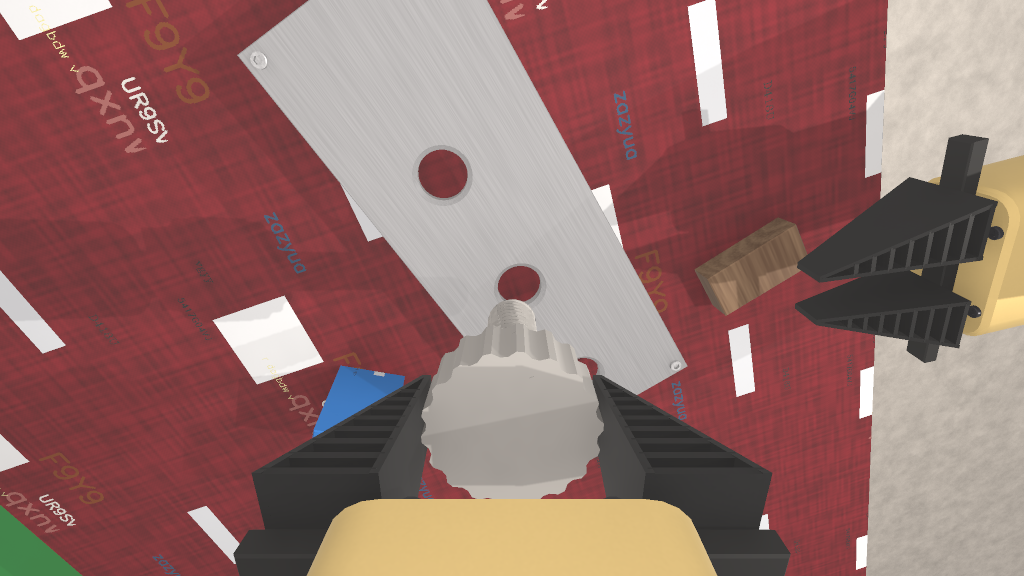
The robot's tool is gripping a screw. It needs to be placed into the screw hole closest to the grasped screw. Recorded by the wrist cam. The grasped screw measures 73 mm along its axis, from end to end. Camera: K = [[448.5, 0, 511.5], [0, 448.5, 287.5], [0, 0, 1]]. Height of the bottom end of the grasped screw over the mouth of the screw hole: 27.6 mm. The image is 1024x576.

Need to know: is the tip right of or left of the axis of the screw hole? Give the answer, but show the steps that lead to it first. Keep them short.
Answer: Tip at [512, 320], screw hole at [520, 288]
Gap along the axis ≈ 27.6 mm
Pushed straight in, it lands at [505, 293]
Its miss has a component of 16.0 px left
Scale that way ≈ 2.13 px/mm
Offset = 16.0 / 2.13 = 7.5 mm
Final answer: Left
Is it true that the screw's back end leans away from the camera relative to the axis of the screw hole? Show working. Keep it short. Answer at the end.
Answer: Tip at [512, 320]
50 mm back along its center line: [512, 386]
If it were straight, that would be at [530, 394]
The difference has a component of 12.0 px towards the camera
At about 2.64 px/mm, that's 12.0 / 2.64 = 4.5 mm
Its back end leans asin(4.5 / 50) = 5° that way, so its tip points away from the camera
Final answer: No
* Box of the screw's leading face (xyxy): [490, 300, 533, 340]
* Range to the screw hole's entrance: 21.1 cm
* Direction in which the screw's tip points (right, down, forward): [0.00, -0.34, 0.94]
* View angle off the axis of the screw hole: 25°
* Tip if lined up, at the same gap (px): [529, 314]
